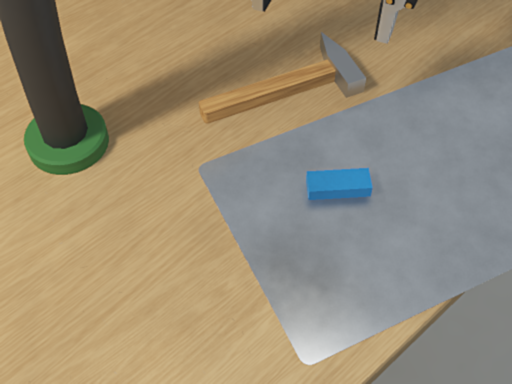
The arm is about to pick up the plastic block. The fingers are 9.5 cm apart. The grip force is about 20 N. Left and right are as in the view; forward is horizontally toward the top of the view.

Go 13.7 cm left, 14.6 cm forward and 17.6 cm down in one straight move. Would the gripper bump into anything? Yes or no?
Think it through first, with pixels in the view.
Path of the gripper's tip: (321, 19) to (188, 55)
Height above the table: 20.4 cm to 2.8 cm
Nothing is in the way.
Answer: No
